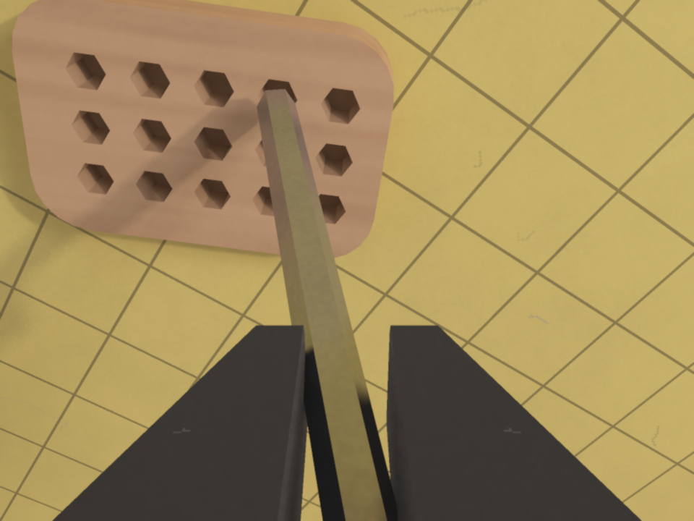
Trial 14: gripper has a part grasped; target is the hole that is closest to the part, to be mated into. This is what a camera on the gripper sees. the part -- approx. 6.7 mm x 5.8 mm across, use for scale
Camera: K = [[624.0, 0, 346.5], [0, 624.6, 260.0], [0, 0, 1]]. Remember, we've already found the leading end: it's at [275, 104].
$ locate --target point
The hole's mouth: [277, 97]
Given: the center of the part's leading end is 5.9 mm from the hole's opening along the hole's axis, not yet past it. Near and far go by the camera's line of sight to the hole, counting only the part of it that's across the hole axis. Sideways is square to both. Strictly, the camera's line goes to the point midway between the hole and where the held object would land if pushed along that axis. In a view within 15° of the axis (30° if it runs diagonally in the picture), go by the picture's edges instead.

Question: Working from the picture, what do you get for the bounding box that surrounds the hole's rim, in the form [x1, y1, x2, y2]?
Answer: [258, 79, 296, 115]
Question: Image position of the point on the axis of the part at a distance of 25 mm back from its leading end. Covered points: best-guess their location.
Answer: [293, 188]
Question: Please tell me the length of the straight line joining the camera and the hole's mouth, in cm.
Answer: 11.8 cm
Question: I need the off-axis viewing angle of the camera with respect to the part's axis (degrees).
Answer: 28.6
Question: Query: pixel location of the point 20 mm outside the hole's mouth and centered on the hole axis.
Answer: [260, 136]
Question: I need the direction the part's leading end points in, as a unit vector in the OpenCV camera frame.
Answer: [-0.18, -0.67, 0.72]
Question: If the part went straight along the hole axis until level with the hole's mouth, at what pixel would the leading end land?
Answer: [280, 94]
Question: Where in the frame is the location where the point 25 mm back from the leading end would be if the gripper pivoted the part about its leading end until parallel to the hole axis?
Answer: [252, 159]
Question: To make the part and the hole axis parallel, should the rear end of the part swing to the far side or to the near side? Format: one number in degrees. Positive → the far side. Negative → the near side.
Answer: -4.7
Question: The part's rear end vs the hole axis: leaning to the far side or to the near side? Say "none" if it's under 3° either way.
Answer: Far side
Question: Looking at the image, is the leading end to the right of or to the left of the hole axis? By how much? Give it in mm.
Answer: 0.2 mm right
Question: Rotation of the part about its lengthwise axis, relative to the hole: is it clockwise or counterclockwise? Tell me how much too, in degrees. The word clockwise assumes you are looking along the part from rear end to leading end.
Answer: 6.7° counterclockwise
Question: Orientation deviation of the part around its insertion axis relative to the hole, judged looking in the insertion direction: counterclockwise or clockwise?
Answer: counterclockwise
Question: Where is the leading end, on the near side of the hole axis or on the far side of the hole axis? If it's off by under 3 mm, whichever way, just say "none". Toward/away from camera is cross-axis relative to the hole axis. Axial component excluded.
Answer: none
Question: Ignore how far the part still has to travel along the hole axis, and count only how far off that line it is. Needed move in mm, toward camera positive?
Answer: -0.8 mm
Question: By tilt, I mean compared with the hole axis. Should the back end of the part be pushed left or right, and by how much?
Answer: Left, 16.2°
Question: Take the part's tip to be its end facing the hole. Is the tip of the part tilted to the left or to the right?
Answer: The tip is tilted to the left.
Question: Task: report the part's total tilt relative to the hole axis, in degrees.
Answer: 16.9
